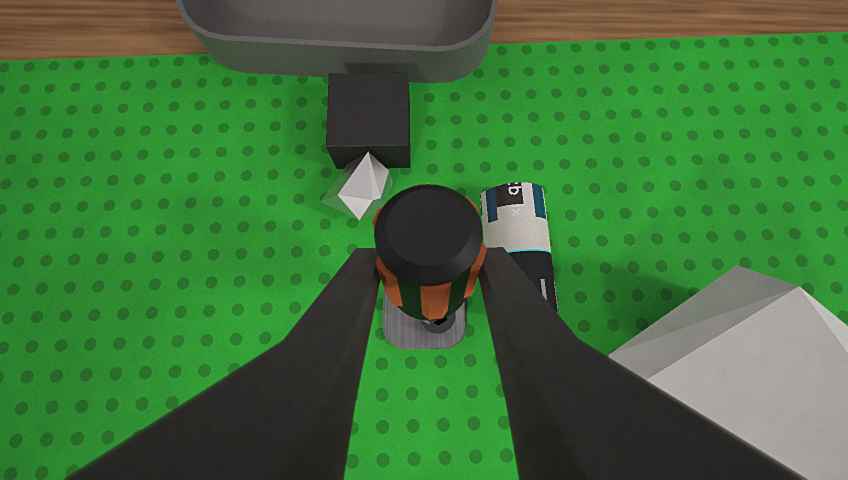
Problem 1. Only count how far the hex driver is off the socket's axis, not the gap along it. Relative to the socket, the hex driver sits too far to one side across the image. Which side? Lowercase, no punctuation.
left
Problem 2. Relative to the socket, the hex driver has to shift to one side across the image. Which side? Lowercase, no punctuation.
right
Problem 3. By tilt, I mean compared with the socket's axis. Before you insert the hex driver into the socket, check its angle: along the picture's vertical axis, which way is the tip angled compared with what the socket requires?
Down
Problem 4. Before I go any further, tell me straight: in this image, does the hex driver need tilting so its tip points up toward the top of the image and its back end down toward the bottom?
Yes
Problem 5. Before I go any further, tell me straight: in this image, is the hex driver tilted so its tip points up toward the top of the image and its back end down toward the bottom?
No
